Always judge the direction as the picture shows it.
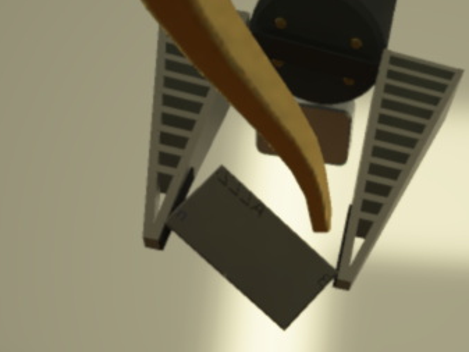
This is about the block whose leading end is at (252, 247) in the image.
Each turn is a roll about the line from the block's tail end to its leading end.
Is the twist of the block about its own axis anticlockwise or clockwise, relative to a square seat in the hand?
Clockwise
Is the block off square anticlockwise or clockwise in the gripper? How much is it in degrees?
Clockwise, 30°
